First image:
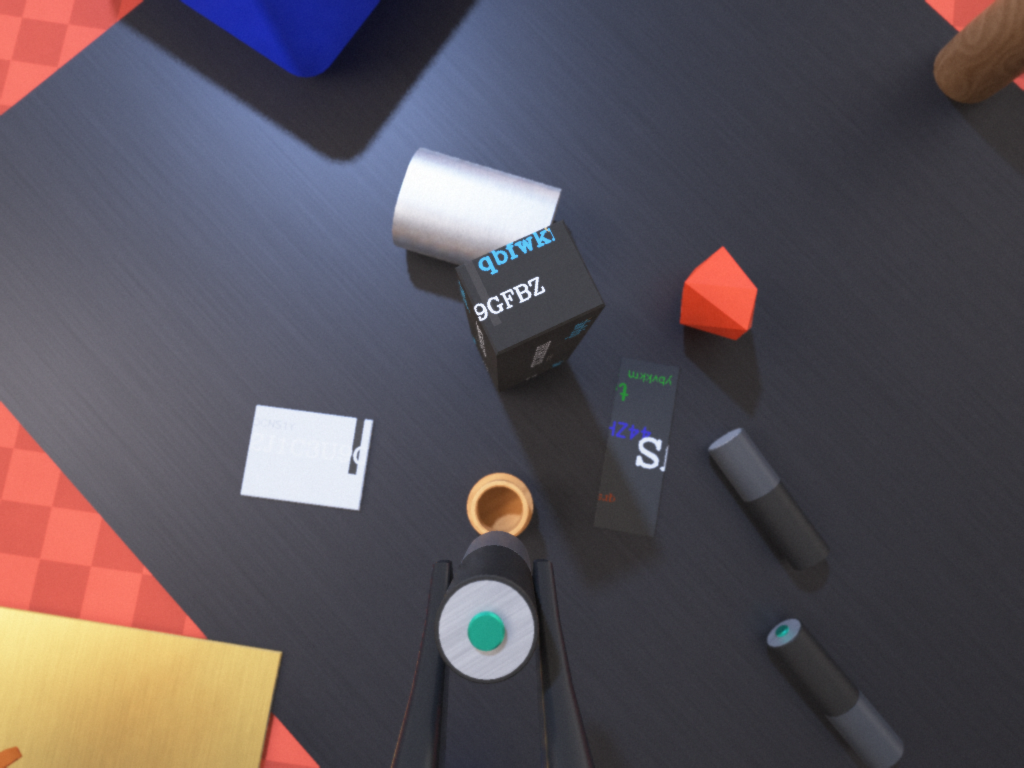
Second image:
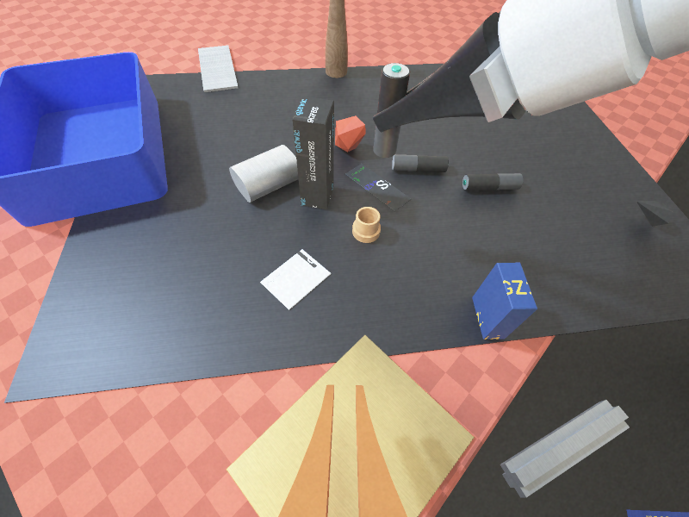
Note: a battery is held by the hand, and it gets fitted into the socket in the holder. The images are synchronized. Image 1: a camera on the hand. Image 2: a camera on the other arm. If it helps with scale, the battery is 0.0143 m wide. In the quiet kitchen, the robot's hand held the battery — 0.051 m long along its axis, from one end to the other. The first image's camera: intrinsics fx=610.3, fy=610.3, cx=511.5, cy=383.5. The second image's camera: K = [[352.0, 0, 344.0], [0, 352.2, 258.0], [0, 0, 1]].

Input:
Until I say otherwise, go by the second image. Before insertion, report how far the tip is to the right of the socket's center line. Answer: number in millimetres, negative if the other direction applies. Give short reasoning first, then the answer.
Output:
Tip at x=384, y=150, socket at x=368, y=215
Gap along the axis ≈ 65.2 mm
Pushed straight in, it lands at x=374, y=219
Its miss has a component of 6.3 px to the right
Scale that way ≈ 1.29 px/mm
Offset = 6.3 / 1.29 = 4.9 mm
Answer: 4.9

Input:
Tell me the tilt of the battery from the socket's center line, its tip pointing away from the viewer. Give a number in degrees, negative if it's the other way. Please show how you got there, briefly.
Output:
If it were straight, the battery would be seen about 52° from end-on
It's seen about 51° from end-on
Its rear end leans 52 - 51 = 1° toward the viewer, so its tip points away from the viewer
Answer: 1

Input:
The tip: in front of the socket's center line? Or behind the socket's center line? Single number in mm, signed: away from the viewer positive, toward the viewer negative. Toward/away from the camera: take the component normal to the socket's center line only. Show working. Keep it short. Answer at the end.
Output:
Tip at x=384, y=150, socket at x=368, y=215
Gap along the axis ≈ 65.2 mm
Pushed straight in, it lands at x=374, y=219
Its miss has a component of 3.0 px toward the viewer
Scale that way ≈ 0.98 px/mm
Offset = 3.0 / 0.98 = 3.1 mm
Answer: -3.1
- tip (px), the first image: x=496, y=564
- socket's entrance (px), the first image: x=499, y=510
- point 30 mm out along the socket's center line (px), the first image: x=499, y=520
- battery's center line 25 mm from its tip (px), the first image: x=492, y=589
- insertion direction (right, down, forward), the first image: [-0.02, 0.12, 0.99]
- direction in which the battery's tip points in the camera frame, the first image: [0.00, 0.12, 0.99]
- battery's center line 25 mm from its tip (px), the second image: x=389, y=114
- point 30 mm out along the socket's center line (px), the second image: x=372, y=187
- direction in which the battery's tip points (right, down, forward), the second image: [-0.02, 0.55, 0.84]
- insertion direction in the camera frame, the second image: [-0.03, 0.56, 0.83]
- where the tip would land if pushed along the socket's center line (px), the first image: x=498, y=528
